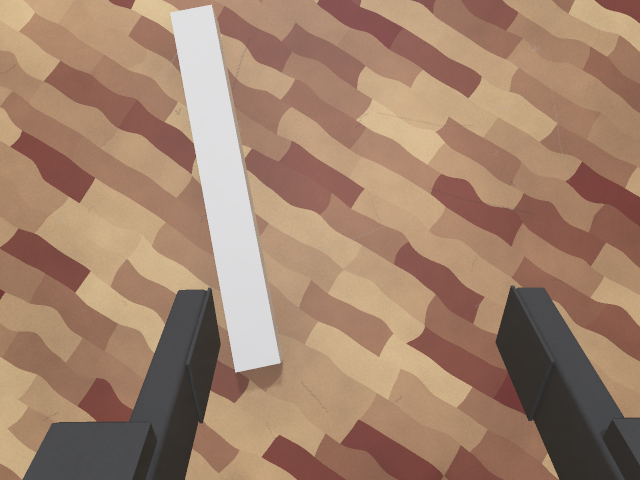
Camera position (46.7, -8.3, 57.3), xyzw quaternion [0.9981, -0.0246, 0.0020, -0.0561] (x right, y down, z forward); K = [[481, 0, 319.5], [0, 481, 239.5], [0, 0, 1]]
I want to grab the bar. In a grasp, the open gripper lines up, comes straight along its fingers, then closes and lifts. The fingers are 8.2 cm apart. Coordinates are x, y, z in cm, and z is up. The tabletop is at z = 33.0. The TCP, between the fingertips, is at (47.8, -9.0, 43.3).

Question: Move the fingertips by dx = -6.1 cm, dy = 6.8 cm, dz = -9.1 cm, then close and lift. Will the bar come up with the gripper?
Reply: Yes.

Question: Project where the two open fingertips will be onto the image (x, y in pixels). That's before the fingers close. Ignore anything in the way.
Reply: (128, 173) and (296, 171)
